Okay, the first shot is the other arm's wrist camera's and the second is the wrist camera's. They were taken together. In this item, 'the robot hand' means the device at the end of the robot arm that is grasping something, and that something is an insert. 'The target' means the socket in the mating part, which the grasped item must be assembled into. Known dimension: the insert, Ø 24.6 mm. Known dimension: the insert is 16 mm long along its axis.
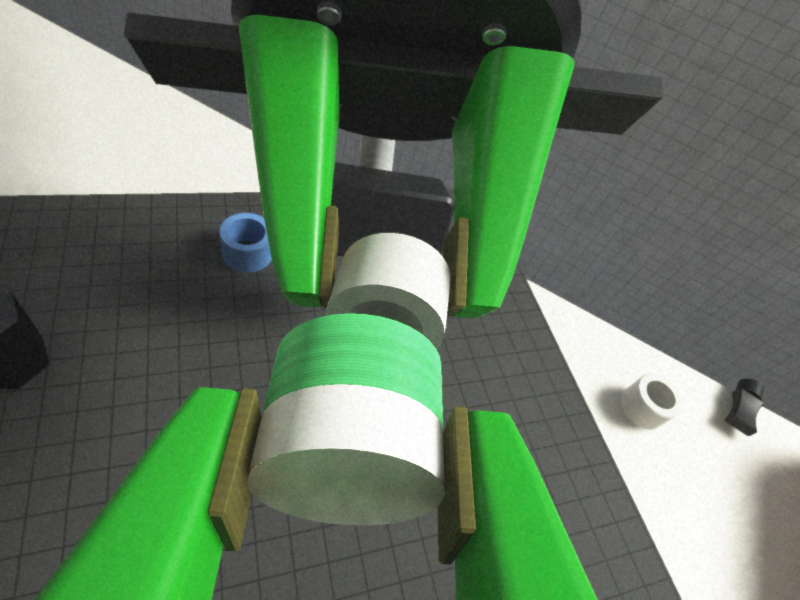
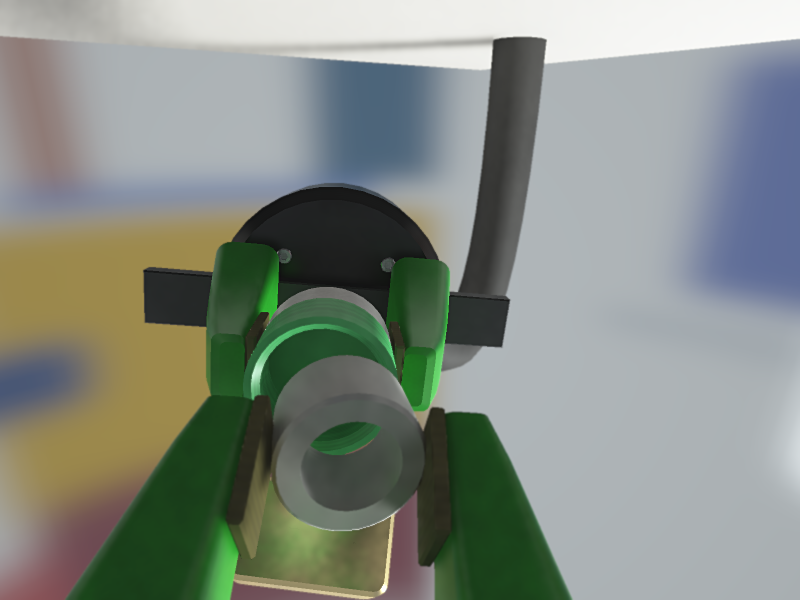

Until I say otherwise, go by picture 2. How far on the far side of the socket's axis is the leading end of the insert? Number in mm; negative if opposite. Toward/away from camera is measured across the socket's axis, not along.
1
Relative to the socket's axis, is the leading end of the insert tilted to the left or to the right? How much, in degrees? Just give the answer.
Left, 7.1°
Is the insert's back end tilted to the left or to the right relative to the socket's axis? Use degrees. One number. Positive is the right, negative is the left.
7.1
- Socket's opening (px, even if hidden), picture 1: (359, 366)
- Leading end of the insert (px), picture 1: (384, 327)
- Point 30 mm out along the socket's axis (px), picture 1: (369, 258)
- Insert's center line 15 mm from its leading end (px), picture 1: (395, 276)
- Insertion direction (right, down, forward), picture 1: [-0.03, 0.74, -0.67]
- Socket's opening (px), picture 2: (321, 389)
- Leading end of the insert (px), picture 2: (341, 417)
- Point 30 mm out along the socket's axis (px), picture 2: (310, 481)
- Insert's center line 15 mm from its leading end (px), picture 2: (352, 464)
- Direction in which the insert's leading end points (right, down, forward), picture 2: [-0.21, -0.27, 0.94]
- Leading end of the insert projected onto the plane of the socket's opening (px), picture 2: (342, 394)
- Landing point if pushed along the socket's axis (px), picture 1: (381, 366)
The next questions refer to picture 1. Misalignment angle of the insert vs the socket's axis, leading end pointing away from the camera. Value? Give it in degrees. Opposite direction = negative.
0.0
